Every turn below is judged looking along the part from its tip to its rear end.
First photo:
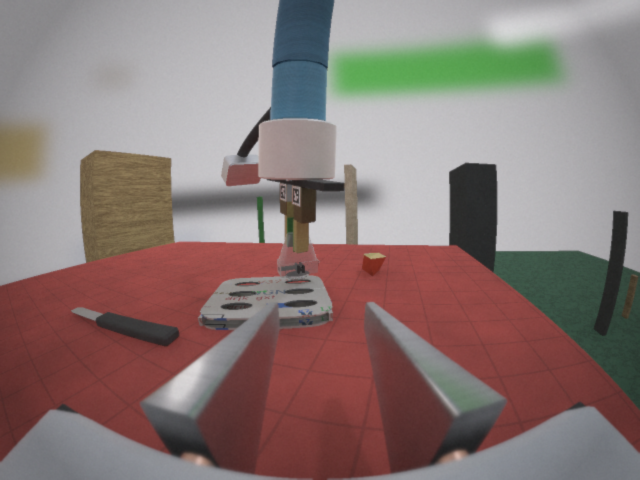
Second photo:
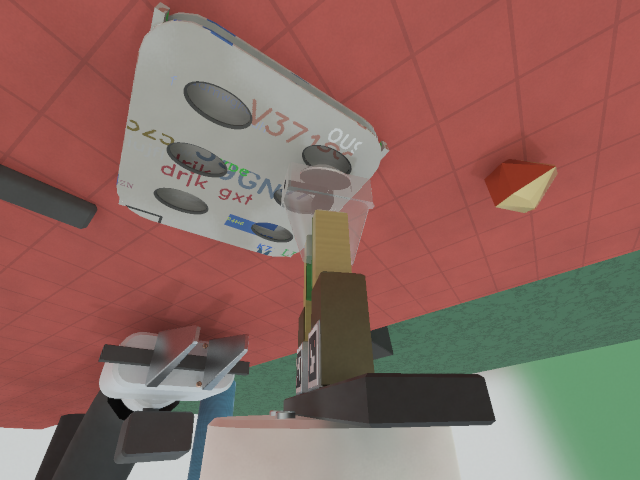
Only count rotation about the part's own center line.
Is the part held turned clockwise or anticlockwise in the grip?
anticlockwise
